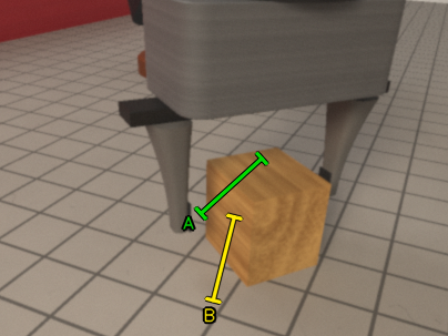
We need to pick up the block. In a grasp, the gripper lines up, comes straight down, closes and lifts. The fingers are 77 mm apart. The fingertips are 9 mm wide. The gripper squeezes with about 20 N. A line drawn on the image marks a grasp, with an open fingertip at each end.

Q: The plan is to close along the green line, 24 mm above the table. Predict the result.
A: It slips out as the fingers close.
